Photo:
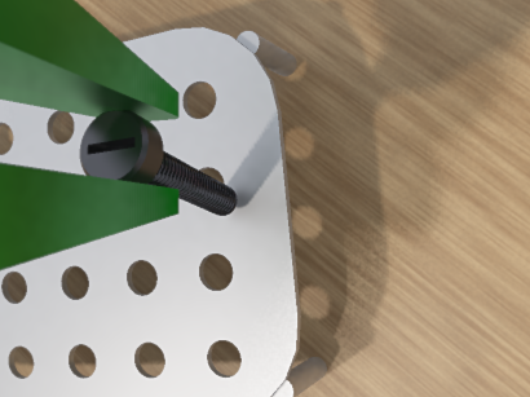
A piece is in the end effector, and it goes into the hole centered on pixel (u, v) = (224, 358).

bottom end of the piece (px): [223, 201]
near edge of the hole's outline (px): [241, 356]
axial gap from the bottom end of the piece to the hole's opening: 3.0 mm
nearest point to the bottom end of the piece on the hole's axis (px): [217, 361]
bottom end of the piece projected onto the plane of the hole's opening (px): [230, 201]
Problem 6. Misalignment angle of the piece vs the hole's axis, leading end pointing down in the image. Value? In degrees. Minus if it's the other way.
10
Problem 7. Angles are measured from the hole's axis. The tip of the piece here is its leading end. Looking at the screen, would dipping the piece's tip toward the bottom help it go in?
No
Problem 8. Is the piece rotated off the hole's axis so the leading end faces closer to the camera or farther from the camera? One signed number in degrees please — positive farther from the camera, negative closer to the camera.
3
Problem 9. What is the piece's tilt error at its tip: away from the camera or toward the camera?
The tip is off by 3° away from the camera.
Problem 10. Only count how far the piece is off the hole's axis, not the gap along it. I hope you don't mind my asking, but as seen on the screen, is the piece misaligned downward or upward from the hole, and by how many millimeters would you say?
Upward, 29.5 mm
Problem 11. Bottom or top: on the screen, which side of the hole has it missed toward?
top
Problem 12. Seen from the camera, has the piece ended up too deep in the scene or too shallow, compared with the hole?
Too shallow
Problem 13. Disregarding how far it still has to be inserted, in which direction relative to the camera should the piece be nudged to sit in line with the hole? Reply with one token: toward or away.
away
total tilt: 11°
